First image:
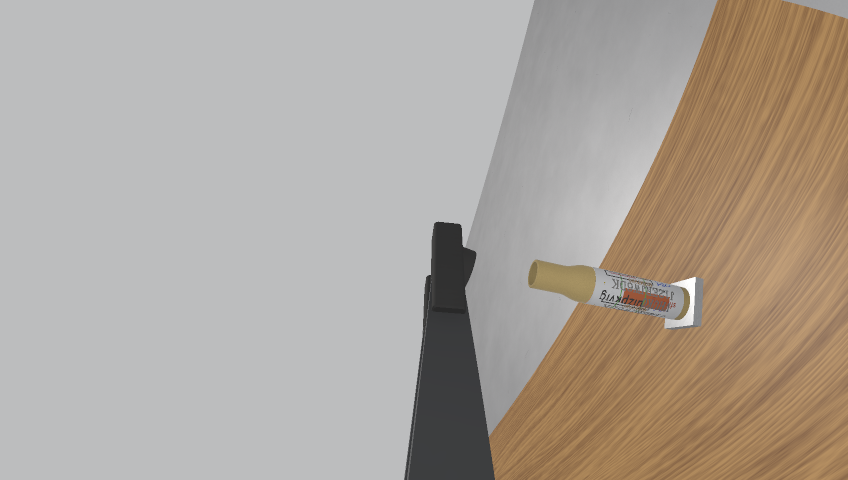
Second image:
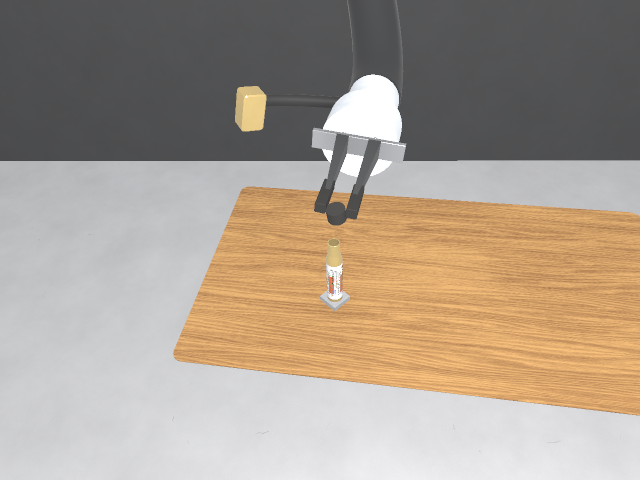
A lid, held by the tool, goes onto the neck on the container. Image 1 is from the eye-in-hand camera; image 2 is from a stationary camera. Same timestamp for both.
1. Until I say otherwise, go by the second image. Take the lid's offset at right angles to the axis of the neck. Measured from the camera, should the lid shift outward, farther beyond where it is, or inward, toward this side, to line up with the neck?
Inward
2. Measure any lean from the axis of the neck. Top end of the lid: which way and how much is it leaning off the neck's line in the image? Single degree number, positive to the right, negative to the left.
-7°
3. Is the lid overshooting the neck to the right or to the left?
right
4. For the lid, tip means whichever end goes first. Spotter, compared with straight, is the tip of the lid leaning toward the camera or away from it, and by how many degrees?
Away from the camera, 4°
